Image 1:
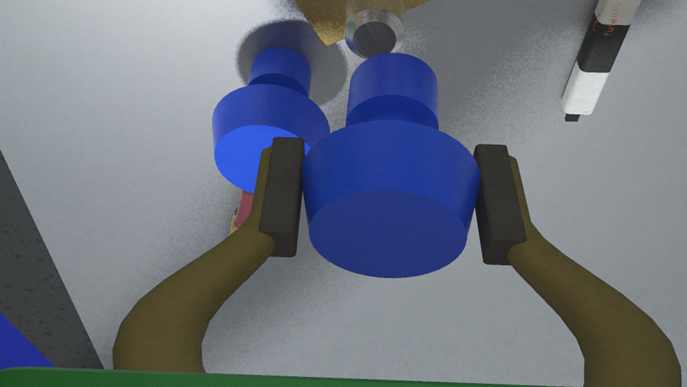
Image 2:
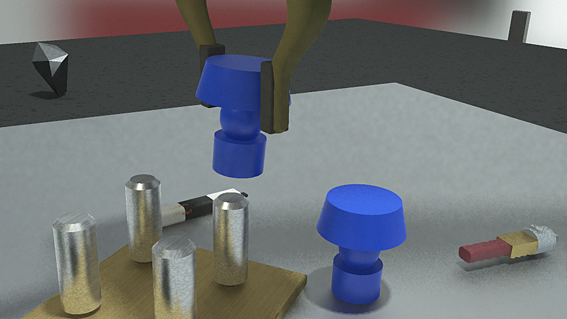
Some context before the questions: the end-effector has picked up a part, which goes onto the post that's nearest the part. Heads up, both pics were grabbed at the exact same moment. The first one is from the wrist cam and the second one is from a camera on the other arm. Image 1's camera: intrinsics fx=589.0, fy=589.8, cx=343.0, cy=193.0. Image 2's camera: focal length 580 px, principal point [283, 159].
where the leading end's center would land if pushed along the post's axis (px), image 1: [393, 62]
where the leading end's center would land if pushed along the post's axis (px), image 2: [237, 189]
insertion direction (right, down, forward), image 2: [-0.04, 0.94, 0.34]
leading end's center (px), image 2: [237, 168]
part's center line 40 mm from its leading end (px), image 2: [246, 67]
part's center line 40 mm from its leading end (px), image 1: [387, 231]
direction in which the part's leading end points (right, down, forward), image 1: [0.08, -0.79, 0.61]
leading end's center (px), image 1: [393, 86]
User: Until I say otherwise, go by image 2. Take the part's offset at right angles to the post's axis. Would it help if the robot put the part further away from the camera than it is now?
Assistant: No
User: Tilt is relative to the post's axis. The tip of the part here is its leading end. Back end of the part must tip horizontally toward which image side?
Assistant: Left
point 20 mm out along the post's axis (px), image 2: [231, 147]
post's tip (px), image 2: [231, 197]
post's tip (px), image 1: [374, 40]
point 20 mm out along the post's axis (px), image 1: [373, 96]
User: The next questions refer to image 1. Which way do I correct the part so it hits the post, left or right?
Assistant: left
